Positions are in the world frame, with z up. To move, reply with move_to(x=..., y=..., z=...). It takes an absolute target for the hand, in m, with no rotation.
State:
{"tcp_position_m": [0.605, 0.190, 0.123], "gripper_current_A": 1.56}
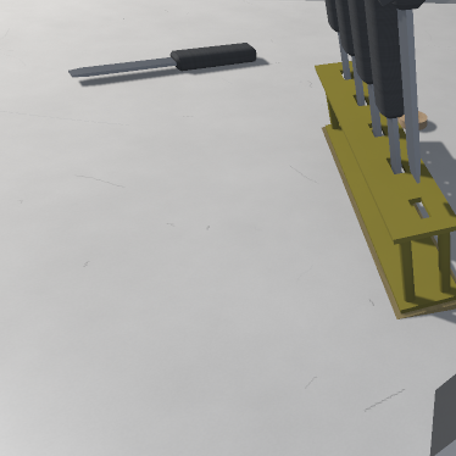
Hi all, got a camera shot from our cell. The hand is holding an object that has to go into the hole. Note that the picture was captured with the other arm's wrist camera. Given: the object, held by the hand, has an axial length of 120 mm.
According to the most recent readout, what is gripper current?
1.56 A

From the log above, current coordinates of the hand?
[0.605, 0.190, 0.123]

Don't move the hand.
move_to(x=0.605, y=0.190, z=0.123)
